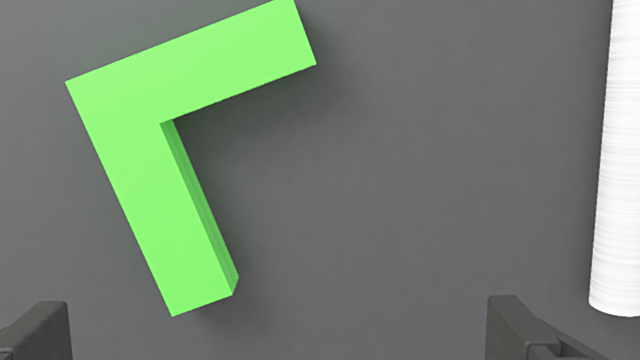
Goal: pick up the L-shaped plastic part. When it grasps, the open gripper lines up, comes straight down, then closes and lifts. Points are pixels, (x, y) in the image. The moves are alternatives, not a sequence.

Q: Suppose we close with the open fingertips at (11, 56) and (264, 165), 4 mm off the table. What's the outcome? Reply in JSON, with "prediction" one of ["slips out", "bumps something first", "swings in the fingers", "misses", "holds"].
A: {"prediction": "holds"}

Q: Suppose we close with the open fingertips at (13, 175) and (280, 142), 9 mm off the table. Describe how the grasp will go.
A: It's held firmly, and lifts cleanly.
